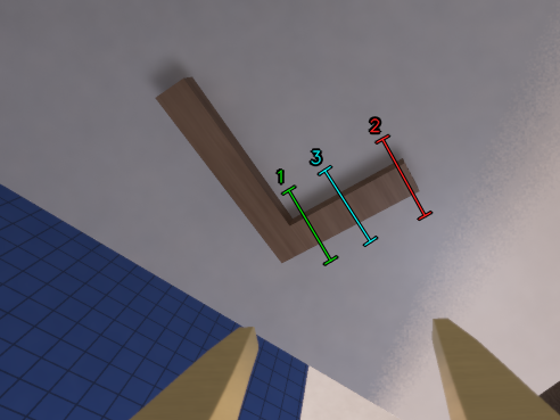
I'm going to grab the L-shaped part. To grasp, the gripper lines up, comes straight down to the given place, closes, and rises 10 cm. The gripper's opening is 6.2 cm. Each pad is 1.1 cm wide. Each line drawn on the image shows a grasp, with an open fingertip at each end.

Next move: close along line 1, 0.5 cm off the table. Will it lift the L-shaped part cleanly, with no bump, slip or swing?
Yes.
